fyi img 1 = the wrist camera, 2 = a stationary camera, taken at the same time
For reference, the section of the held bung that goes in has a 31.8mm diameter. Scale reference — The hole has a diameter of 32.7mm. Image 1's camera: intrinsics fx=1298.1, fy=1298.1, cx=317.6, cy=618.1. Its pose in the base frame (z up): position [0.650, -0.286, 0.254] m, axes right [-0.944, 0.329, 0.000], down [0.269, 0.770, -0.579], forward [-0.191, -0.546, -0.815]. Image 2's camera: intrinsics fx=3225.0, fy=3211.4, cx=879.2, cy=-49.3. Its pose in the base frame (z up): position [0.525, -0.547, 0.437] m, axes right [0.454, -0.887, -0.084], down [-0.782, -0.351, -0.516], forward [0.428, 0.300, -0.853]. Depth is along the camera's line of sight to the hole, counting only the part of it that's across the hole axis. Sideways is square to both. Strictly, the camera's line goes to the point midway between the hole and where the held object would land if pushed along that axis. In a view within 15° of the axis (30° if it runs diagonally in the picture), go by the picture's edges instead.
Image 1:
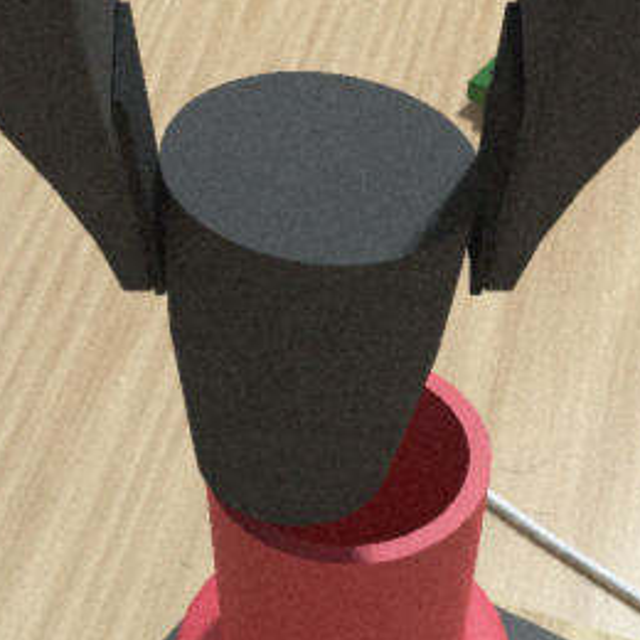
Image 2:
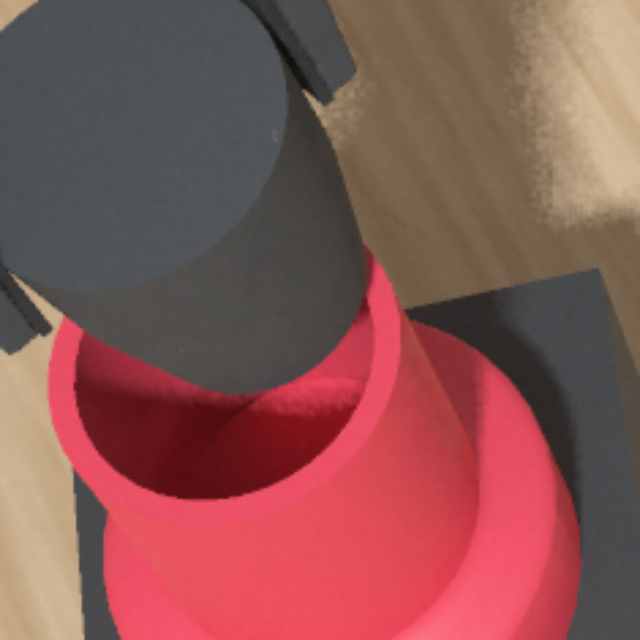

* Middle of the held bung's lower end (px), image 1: (291, 452)
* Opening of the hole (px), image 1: (347, 450)
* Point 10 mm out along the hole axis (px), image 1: (348, 396)
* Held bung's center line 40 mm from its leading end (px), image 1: (320, 186)
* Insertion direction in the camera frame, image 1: [0.00, 0.58, 0.82]
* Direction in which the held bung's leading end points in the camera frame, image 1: [-0.09, 0.60, 0.80]
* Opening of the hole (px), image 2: (224, 357)
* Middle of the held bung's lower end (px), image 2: (252, 282)
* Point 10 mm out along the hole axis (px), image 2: (199, 318)
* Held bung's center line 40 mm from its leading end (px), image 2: (126, 138)
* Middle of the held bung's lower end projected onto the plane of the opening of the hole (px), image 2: (259, 294)
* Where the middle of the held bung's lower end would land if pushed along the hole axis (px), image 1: (292, 467)
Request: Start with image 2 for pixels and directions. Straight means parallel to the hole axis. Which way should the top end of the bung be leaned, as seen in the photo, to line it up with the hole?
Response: Right
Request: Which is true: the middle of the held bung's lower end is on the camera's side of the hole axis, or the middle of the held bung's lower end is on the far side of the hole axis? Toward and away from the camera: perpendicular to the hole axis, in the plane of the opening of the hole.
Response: Far side
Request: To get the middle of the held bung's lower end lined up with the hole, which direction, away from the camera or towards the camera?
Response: Towards
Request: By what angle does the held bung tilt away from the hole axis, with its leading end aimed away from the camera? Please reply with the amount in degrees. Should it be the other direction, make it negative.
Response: 2
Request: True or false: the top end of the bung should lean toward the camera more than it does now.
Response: False
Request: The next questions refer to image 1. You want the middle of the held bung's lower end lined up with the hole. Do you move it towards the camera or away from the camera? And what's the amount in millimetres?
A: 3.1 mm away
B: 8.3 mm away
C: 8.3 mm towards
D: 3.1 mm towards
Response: A
